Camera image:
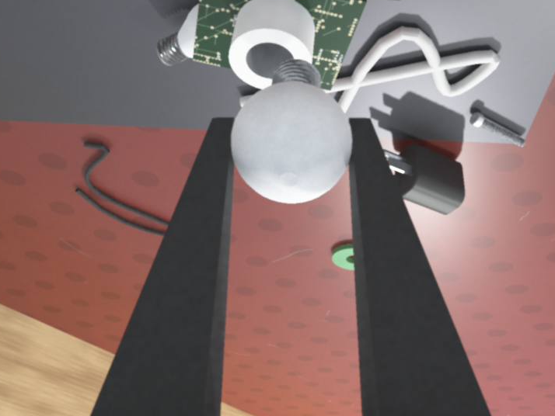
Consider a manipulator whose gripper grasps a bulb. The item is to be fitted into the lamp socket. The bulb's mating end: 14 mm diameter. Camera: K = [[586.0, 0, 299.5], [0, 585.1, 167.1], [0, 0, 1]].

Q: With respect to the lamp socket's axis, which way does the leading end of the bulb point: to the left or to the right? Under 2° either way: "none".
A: none

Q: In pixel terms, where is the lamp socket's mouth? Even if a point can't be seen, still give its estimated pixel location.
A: (270, 61)

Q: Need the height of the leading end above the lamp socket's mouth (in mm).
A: 9.9 mm

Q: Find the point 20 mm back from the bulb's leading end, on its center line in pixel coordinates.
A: (293, 117)

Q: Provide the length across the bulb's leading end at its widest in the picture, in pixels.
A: 47 px

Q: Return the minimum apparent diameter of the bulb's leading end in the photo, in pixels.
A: 42 px

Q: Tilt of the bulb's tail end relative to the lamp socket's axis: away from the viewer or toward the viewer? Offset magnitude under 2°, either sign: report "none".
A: Toward

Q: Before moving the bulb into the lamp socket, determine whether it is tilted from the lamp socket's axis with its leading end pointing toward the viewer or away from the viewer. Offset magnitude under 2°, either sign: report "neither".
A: Away

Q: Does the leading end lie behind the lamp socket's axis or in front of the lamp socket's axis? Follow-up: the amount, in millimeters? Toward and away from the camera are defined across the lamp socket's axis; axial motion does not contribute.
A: In front, 3.9 mm

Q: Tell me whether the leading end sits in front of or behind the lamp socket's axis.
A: In front

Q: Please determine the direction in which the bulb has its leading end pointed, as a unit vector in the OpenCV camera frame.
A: [0.03, -0.60, 0.80]

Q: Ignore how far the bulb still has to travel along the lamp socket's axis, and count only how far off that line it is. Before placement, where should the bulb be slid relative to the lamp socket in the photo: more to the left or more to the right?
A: It should be slid more to the left.

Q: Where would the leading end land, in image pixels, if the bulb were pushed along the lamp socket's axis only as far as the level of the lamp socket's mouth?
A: (299, 55)

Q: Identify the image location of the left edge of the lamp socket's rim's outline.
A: (245, 57)

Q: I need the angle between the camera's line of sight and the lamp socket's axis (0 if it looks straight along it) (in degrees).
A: 44°
